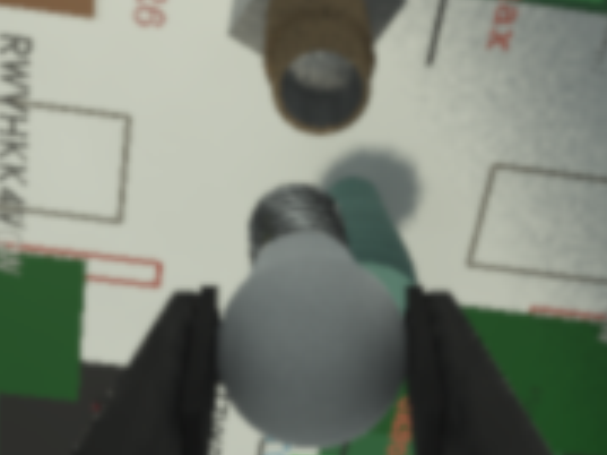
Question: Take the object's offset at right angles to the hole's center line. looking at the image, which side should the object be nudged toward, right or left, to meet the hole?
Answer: right
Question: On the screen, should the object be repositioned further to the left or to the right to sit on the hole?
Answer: It should be repositioned further to the right.
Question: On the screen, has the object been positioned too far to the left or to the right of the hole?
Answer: It has been positioned too far to the left.
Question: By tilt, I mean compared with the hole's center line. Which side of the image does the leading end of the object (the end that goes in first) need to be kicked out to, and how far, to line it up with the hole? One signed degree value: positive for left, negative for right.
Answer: -4°
